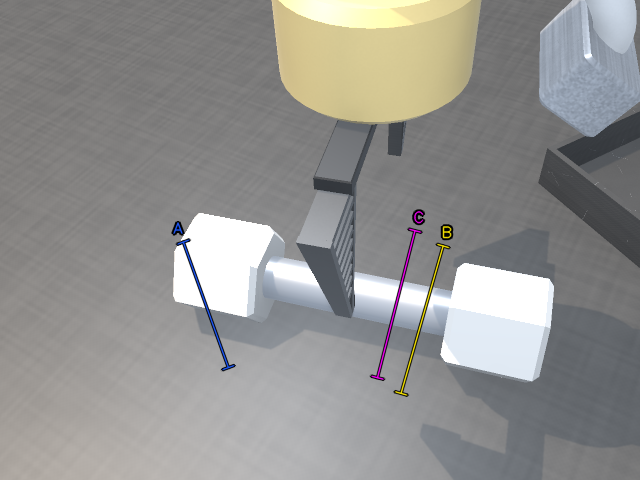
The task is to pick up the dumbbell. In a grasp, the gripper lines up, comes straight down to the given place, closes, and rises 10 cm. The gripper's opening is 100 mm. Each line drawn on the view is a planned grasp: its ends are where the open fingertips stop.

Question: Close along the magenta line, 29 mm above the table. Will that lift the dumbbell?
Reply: No
